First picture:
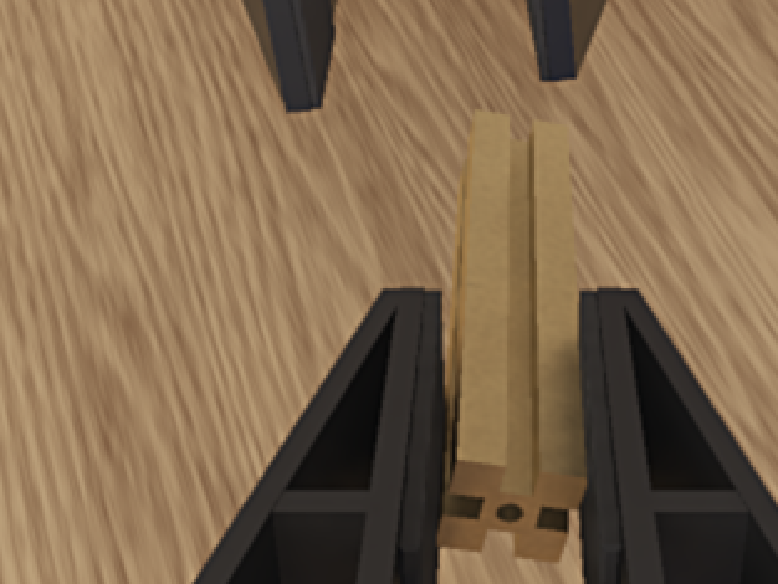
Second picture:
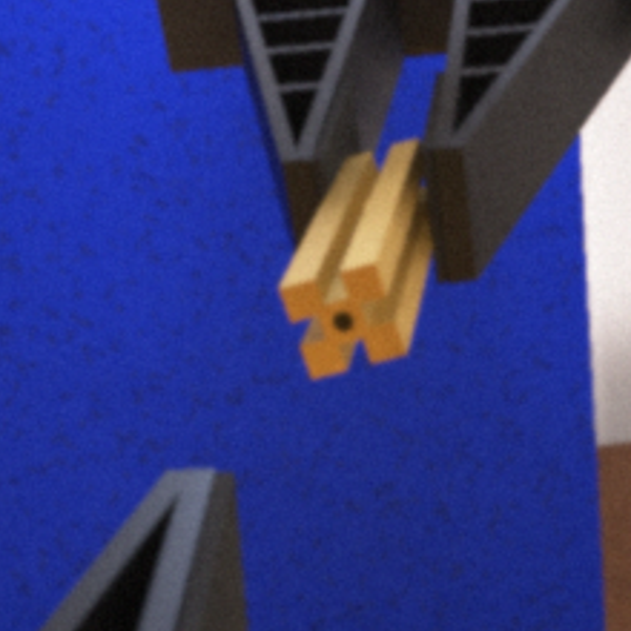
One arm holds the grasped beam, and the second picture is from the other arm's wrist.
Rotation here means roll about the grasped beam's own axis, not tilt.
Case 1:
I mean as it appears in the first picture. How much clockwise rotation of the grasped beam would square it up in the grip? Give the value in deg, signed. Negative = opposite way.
-12
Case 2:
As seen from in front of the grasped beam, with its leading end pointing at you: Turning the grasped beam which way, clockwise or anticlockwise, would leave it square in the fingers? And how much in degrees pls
Clockwise, 12°
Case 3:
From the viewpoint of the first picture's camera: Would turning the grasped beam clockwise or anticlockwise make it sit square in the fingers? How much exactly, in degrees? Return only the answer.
Anticlockwise, 12°
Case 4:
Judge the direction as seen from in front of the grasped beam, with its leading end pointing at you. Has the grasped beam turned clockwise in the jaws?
No
